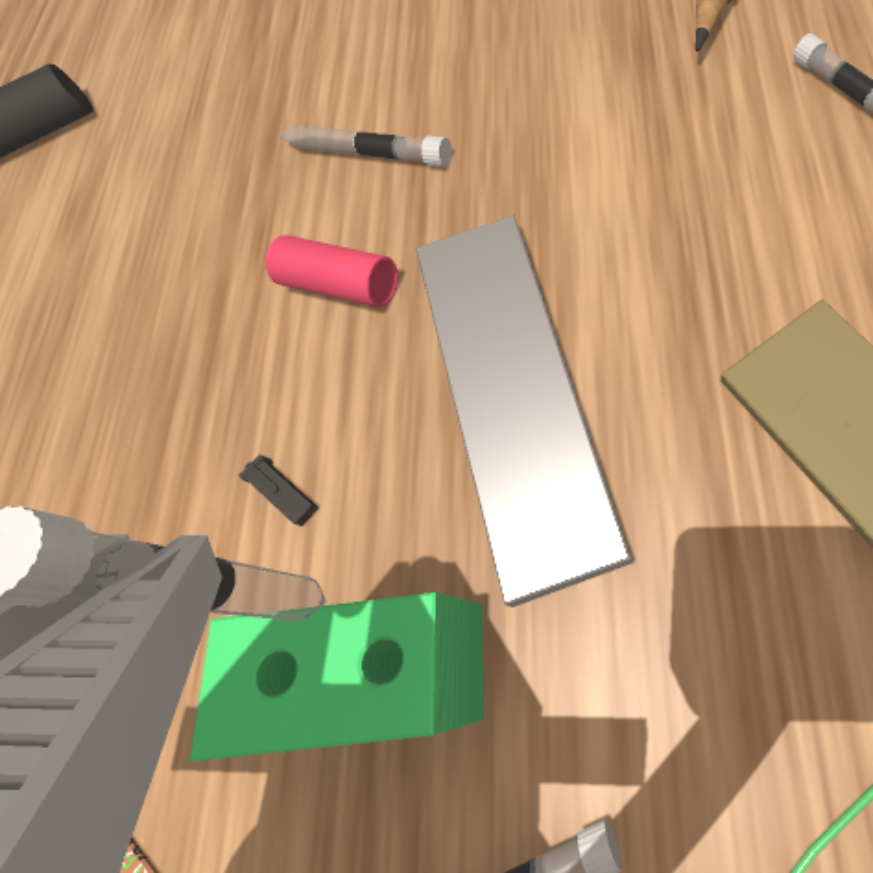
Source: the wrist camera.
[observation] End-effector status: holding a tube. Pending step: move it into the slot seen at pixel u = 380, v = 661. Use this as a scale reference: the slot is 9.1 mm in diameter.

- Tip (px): (321, 601)
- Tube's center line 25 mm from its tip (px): (243, 589)
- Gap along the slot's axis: 11.1 mm
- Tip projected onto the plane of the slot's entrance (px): (347, 605)
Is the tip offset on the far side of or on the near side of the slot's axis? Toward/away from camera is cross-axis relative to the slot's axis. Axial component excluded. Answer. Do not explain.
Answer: Far side
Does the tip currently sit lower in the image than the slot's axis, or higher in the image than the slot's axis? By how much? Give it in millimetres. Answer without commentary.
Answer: Higher, 10.9 mm
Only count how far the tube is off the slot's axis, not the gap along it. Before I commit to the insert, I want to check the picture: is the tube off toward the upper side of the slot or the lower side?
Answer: It's off toward the upper side in the picture.
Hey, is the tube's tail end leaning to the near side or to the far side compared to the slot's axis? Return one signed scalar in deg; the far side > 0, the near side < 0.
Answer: 0
